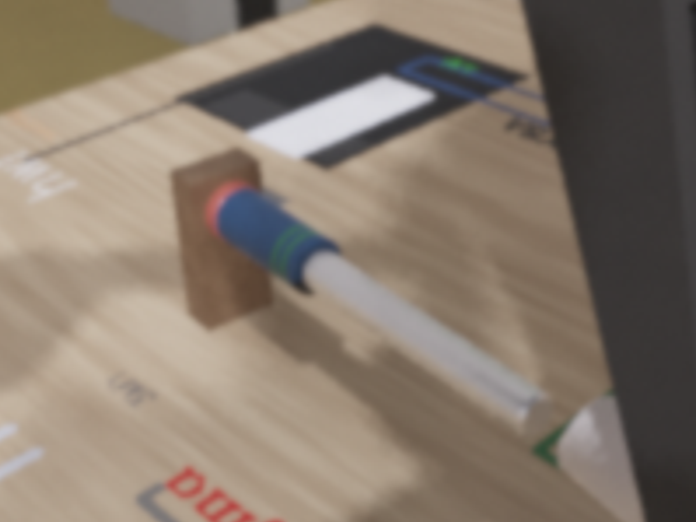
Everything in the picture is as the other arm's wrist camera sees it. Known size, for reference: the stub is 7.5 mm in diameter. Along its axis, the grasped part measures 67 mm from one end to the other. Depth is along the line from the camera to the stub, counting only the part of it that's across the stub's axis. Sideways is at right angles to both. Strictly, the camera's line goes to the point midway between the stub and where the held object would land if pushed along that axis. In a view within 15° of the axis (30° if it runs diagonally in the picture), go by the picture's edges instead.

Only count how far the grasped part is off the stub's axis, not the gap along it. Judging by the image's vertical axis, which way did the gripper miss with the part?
Up

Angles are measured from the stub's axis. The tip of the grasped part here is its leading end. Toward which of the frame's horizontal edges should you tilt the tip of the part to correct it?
Toward the bottom edge

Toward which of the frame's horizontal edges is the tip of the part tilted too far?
Toward the top edge

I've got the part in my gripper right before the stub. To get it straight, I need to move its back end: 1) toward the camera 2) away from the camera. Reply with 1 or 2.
1

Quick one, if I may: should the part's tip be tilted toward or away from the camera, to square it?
Away

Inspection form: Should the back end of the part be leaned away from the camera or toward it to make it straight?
The back end should be leaned 6° toward the camera.
